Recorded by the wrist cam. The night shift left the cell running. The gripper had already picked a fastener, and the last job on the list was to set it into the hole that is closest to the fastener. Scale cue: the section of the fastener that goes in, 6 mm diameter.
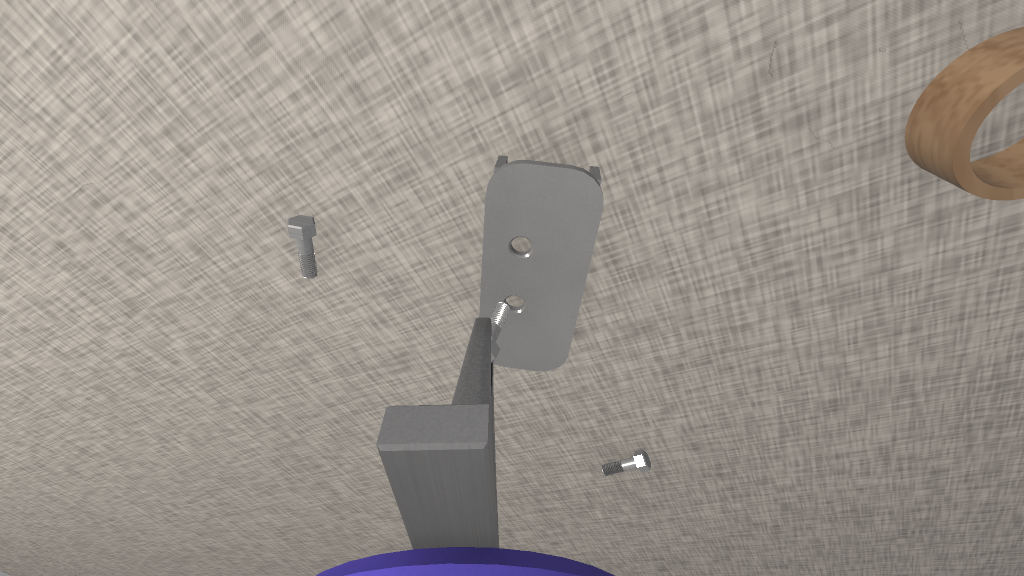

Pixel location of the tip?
[503, 307]
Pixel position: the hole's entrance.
[514, 304]
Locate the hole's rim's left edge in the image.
[504, 302]
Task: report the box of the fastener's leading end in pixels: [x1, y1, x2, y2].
[496, 301, 510, 313]
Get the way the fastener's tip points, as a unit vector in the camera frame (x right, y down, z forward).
[0.30, -0.57, 0.77]
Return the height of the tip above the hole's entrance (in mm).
1.7 mm
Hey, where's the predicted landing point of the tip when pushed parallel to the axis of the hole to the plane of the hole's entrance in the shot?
[503, 304]
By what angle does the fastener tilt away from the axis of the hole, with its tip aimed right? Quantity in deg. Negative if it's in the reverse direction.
+11
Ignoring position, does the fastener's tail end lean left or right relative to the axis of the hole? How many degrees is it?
Left, 11°
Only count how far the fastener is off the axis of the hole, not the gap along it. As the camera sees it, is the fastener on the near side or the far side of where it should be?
the far side
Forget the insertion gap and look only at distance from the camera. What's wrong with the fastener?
Too far from the camera.
